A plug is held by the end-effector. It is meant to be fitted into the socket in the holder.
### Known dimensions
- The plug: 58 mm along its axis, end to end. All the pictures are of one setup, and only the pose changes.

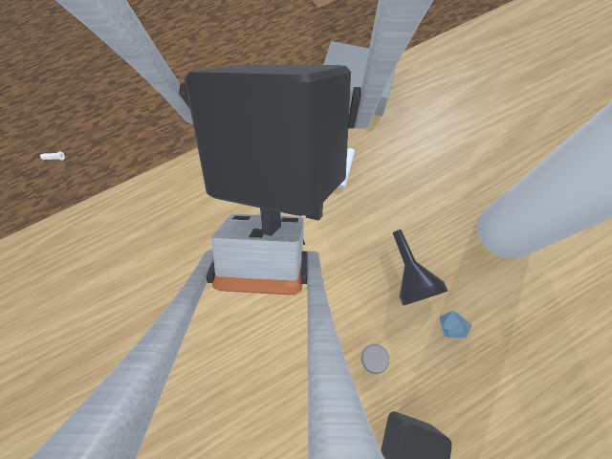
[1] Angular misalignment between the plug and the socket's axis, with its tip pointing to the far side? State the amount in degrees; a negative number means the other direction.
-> 8.6
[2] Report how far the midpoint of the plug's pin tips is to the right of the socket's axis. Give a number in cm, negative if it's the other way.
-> 0.84
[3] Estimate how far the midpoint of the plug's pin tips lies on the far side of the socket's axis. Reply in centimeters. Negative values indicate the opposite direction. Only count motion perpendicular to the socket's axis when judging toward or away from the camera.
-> -0.12
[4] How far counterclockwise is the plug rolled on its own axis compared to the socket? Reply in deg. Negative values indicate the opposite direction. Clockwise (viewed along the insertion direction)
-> -21.2
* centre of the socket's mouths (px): [261, 226]
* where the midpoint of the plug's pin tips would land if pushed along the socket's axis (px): [281, 227]
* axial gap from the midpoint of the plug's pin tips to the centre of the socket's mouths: 0.19 cm

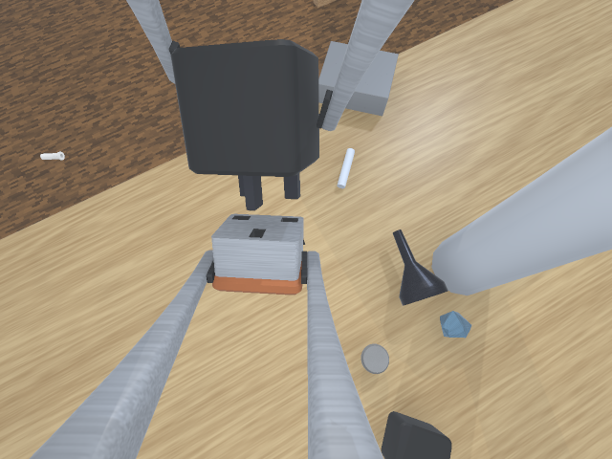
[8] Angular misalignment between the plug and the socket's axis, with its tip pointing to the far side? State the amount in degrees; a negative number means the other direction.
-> -0.6
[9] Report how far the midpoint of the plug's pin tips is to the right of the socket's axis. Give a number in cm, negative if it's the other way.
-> 0.06
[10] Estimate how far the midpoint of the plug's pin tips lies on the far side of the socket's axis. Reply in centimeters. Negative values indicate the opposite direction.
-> 0.74
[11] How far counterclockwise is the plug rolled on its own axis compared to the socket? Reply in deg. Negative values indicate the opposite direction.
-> -11.6
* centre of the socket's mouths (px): [261, 226]
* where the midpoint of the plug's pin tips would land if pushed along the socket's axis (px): [262, 220]
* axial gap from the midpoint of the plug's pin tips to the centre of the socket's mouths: 0.81 cm

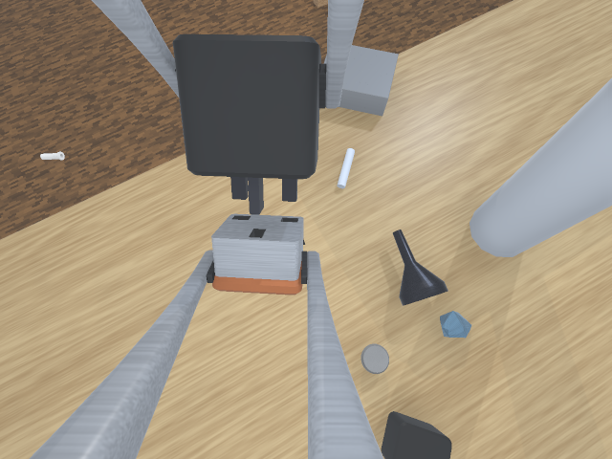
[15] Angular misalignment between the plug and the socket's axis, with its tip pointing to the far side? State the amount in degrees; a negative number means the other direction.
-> 0.0
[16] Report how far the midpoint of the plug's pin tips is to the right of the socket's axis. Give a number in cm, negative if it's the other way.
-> 0.00
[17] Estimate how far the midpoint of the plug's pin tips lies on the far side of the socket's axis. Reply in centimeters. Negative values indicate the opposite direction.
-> 0.00
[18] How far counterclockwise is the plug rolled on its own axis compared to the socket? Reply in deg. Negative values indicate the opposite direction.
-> 0.0
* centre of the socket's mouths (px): [261, 226]
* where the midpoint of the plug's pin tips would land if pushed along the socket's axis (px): [261, 226]
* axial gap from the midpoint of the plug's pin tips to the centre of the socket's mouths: 0.90 cm

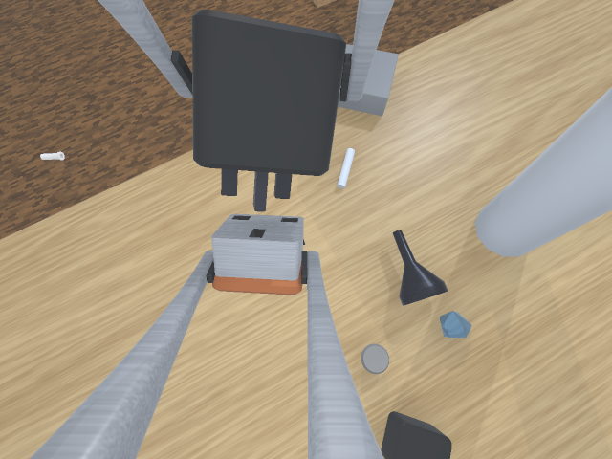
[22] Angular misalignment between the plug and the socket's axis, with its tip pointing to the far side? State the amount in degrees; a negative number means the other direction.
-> -0.4
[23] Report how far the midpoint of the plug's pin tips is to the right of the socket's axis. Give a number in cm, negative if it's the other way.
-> -0.12
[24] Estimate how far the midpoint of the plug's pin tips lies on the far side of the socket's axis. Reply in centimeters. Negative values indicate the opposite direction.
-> -0.51
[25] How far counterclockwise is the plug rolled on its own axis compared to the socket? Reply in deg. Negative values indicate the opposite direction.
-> 16.2
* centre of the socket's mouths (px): [261, 226]
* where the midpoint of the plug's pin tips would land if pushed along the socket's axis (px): [258, 231]
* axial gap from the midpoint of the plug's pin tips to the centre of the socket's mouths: 1.20 cm

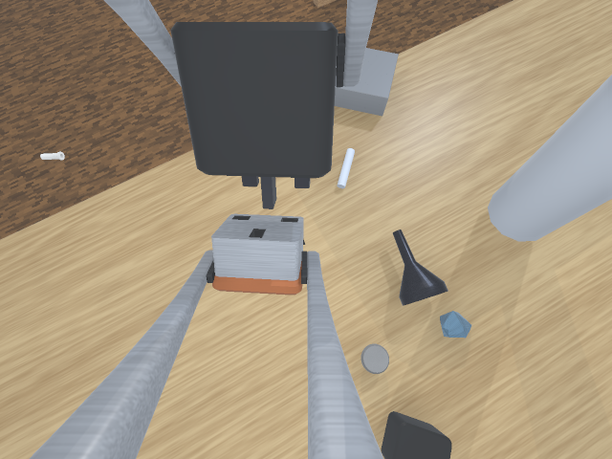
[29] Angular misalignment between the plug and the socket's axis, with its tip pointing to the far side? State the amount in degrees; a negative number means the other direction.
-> 10.4
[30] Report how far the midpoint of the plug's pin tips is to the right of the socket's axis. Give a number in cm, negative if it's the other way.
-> 0.51
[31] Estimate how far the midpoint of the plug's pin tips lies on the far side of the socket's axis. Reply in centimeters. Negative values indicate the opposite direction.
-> -0.30
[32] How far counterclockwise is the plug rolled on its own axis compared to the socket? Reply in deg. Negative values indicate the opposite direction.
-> 0.0
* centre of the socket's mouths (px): [261, 226]
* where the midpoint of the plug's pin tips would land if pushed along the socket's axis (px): [273, 228]
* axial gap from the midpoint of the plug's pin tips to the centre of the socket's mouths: 1.41 cm

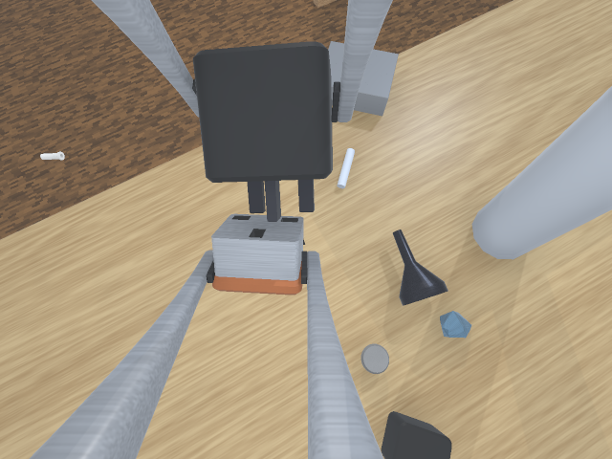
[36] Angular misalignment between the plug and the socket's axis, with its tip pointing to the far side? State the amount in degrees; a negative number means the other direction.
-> -9.0
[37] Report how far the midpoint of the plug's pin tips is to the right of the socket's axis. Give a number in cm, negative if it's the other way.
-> 0.71
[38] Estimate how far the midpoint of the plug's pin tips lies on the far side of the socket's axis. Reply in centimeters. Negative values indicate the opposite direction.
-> -0.30
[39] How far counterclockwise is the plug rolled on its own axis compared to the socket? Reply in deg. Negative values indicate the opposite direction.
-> -2.0
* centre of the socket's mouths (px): [261, 226]
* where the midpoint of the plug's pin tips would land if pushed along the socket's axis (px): [278, 228]
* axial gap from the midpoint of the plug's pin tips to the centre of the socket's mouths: 0.54 cm

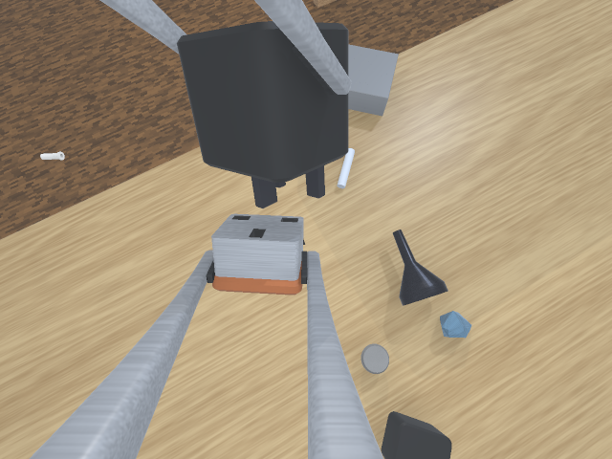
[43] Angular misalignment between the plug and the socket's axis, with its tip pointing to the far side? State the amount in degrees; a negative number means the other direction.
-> 6.2
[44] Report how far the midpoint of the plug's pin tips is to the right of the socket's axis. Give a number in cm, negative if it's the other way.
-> 0.81
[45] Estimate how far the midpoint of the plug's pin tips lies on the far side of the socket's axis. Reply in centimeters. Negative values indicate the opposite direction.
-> -0.18
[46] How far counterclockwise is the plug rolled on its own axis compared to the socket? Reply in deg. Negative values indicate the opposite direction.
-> -36.9
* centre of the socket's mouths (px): [261, 226]
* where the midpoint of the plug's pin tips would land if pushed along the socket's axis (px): [280, 227]
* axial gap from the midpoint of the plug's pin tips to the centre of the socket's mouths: 1.28 cm

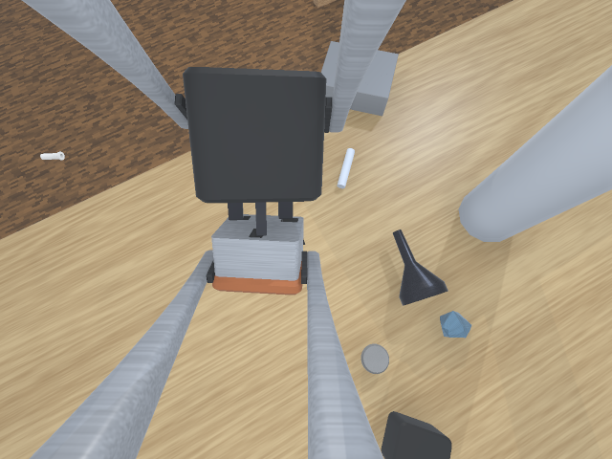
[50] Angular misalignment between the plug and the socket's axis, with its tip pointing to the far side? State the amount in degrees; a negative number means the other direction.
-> 0.0
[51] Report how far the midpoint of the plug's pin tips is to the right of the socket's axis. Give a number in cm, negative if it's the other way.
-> 0.00
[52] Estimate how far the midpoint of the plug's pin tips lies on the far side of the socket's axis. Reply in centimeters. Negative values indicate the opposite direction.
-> 0.01
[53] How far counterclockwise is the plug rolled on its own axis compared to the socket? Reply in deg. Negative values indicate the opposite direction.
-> 12.0
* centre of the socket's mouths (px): [261, 226]
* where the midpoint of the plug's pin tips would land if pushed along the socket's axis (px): [261, 226]
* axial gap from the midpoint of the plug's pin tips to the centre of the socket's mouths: 0.01 cm
